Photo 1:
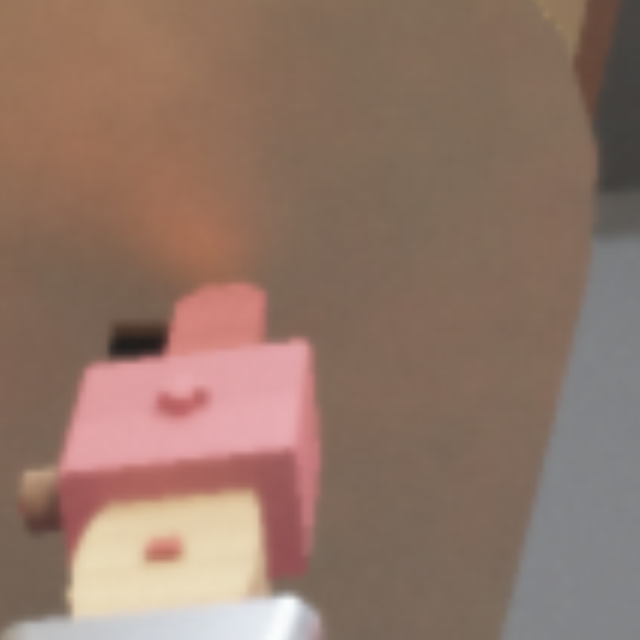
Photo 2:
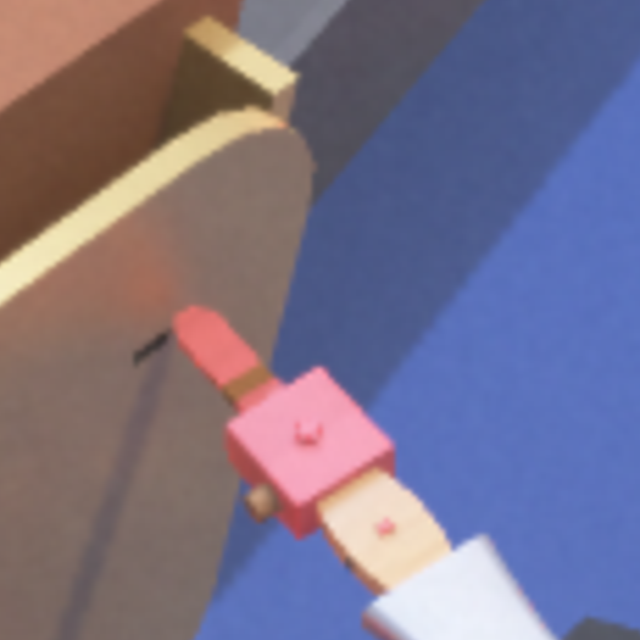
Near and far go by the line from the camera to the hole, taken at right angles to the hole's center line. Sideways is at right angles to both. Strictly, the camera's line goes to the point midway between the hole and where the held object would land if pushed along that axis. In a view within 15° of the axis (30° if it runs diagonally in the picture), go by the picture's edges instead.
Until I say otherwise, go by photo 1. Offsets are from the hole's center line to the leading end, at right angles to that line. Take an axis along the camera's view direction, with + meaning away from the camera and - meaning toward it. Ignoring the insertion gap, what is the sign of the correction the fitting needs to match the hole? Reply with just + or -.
+
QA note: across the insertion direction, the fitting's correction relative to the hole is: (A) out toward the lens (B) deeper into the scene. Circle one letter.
B
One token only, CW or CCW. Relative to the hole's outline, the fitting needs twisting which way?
CW
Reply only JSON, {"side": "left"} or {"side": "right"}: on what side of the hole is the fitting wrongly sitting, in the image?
{"side": "right"}
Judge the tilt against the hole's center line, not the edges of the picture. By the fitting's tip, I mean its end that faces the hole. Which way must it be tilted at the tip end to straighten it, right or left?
left
